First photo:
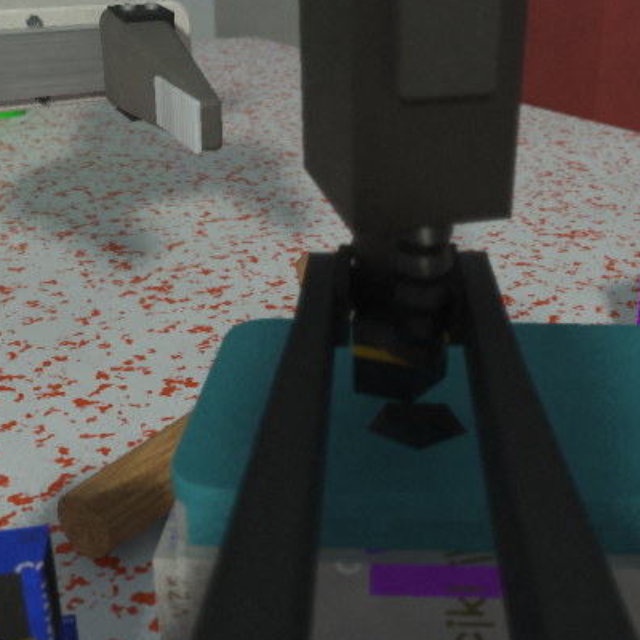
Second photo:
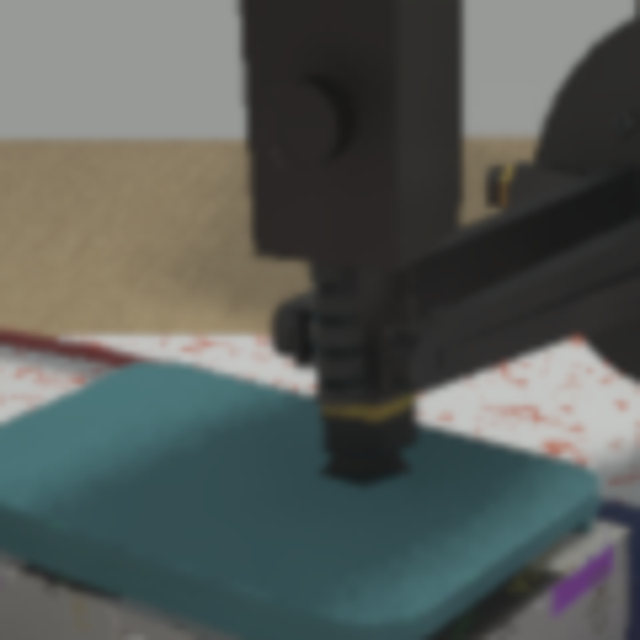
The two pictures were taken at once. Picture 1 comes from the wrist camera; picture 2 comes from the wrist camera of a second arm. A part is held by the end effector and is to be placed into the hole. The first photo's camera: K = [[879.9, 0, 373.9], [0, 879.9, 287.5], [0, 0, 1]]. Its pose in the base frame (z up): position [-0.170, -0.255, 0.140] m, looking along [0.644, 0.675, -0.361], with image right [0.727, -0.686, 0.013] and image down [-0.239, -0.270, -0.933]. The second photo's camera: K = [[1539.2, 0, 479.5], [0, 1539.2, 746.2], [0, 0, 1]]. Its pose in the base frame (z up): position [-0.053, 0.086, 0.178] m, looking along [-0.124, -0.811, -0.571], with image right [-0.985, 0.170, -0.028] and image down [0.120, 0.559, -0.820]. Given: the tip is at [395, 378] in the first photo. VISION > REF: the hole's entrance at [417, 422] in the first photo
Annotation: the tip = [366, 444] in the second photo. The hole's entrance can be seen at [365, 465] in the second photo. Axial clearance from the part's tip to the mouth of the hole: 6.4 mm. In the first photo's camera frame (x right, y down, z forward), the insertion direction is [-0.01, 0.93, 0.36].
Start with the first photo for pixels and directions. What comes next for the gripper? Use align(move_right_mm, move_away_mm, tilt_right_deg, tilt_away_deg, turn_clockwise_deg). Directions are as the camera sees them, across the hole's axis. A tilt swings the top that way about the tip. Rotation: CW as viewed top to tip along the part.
align(4.0, -3.8, 0, 4, 18)

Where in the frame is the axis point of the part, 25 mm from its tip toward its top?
[398, 243]

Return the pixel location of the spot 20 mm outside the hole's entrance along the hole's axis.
[420, 314]

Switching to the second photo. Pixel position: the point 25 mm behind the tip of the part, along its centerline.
[363, 297]

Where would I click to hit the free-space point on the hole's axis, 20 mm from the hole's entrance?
[357, 356]

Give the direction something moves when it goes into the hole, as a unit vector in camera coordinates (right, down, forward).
[0.03, 0.82, 0.57]

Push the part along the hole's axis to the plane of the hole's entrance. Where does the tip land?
[369, 479]

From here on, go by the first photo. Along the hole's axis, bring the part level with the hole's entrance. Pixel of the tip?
[394, 411]

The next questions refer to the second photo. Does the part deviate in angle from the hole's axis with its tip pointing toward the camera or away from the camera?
Toward
